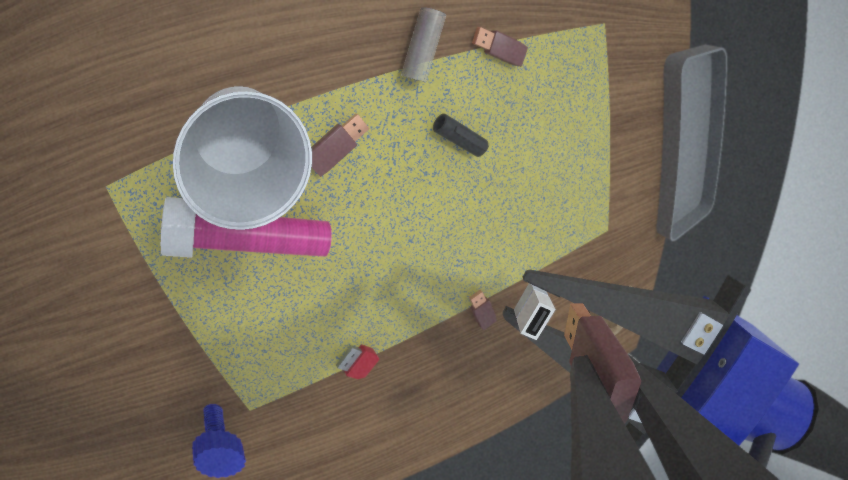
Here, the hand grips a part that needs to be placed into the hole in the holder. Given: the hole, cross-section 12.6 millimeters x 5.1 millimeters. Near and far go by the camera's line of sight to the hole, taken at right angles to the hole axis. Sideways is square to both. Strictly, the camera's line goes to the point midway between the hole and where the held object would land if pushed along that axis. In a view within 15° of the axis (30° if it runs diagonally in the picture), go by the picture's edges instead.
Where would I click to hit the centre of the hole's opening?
x=538, y=321

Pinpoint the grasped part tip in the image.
x=573, y=319

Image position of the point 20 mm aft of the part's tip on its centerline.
x=594, y=355

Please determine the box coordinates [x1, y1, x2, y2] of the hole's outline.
[524, 305, 551, 336]

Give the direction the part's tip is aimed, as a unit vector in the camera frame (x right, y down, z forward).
[0.02, -0.33, 0.94]

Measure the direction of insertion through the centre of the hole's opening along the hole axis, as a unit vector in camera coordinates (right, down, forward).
[0.09, -0.25, 0.96]

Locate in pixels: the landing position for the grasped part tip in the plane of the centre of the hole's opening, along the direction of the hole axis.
x=554, y=286

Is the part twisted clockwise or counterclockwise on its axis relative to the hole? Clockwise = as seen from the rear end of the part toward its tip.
counterclockwise

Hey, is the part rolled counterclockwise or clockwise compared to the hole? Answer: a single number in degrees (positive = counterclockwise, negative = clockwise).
23.2

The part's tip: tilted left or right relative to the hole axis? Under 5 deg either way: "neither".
neither

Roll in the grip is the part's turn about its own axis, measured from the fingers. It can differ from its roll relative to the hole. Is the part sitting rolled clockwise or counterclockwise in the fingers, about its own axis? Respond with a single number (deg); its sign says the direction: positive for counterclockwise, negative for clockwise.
0.0

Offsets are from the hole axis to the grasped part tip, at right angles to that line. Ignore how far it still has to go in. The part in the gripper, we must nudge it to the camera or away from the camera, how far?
Away from the camera, 10.6 mm.

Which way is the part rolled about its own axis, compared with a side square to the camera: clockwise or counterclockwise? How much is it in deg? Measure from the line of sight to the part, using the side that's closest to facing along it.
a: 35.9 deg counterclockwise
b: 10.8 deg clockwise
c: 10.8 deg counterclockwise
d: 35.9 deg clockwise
d

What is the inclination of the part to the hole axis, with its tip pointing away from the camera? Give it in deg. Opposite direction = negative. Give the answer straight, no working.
-6.1
